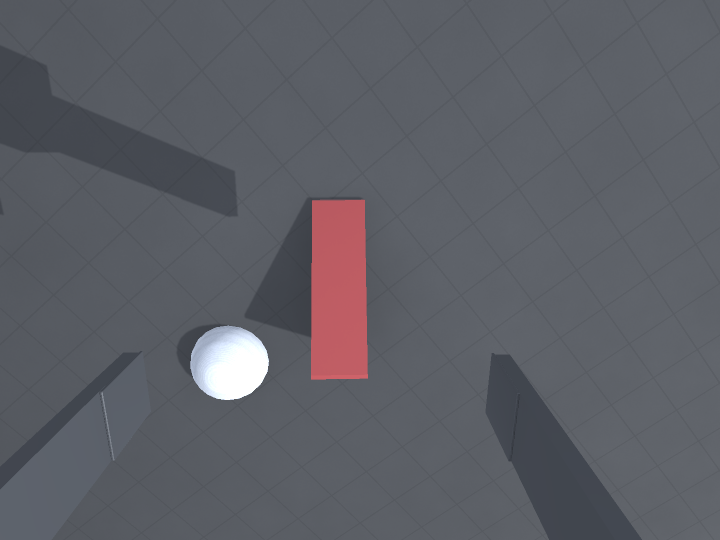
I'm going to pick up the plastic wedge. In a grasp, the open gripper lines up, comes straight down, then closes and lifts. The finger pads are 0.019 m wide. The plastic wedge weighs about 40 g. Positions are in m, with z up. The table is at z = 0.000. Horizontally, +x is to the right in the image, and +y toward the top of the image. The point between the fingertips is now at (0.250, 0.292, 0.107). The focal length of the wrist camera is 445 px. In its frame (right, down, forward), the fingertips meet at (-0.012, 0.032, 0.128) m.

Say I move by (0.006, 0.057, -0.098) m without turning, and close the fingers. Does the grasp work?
No
